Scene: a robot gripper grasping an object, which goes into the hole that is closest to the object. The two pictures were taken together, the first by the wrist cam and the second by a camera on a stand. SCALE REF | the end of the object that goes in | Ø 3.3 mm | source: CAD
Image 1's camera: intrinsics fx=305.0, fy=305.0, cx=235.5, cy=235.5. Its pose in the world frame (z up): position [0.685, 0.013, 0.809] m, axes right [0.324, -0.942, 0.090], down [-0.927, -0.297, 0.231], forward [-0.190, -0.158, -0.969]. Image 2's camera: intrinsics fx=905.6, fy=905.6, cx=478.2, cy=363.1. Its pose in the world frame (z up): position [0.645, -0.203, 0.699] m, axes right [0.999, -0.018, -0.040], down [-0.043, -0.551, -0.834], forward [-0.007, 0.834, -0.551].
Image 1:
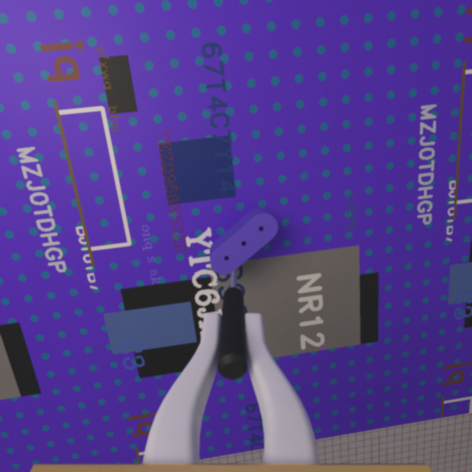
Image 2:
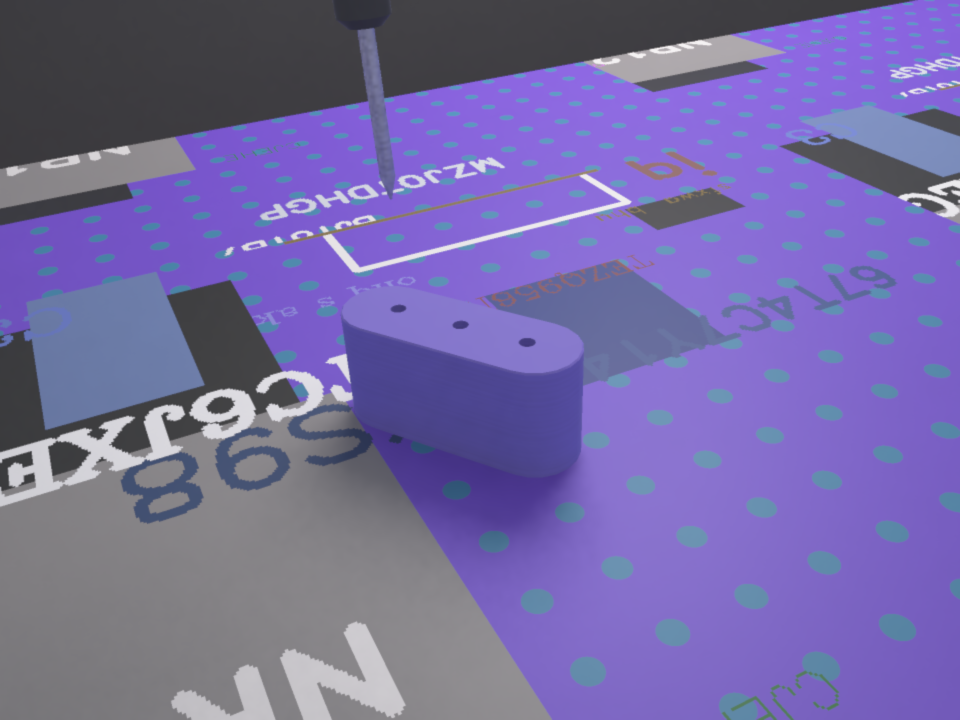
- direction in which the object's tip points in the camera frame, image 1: [0.00, -0.26, 0.97]
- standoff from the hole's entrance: 28.2 mm
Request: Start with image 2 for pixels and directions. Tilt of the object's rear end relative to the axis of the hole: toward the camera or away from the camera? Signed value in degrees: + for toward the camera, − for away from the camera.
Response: -5
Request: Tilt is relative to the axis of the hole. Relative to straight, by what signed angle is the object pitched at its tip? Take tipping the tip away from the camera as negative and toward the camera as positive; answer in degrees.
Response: +5°
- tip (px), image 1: (234, 271)
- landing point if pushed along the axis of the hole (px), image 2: (402, 314)
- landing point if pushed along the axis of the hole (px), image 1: (230, 257)
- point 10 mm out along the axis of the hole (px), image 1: (227, 262)
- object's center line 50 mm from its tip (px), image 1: (233, 308)
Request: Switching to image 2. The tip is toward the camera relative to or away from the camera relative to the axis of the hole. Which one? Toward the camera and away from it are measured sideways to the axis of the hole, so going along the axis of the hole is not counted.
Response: toward
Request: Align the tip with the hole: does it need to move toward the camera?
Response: no
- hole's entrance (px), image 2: (398, 308)
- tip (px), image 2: (391, 199)
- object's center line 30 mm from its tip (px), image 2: (369, 52)
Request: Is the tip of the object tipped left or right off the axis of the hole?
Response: right
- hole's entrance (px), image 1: (226, 258)
